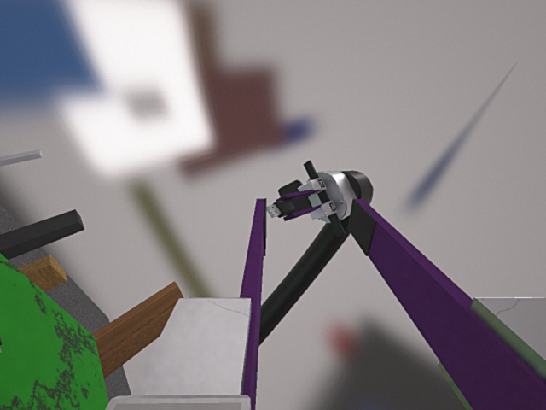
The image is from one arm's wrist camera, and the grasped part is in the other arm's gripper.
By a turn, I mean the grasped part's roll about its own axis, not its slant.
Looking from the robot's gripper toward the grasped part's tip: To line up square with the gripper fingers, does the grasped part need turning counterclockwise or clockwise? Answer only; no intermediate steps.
Counterclockwise
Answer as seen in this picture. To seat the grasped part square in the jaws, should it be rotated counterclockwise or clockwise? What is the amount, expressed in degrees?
16° clockwise
